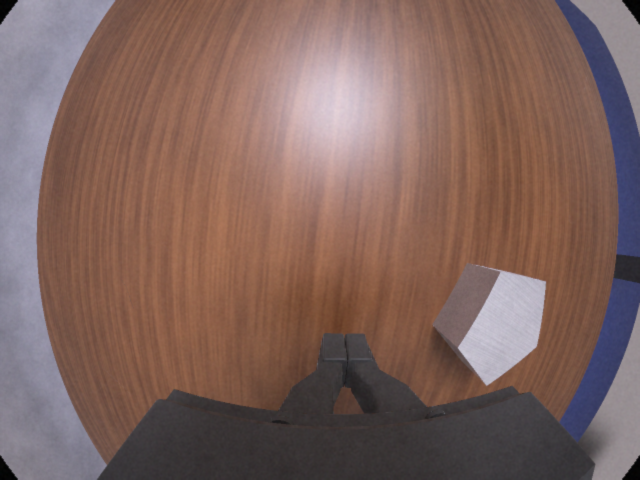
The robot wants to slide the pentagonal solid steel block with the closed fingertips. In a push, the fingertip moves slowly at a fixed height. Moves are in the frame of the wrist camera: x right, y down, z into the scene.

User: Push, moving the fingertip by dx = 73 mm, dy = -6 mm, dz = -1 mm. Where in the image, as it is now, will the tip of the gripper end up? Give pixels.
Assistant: (492, 318)

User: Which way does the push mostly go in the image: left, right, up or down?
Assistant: right

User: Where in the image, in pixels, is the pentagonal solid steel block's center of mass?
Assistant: (494, 320)

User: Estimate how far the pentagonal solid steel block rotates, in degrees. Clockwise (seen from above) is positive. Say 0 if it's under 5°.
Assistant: 0
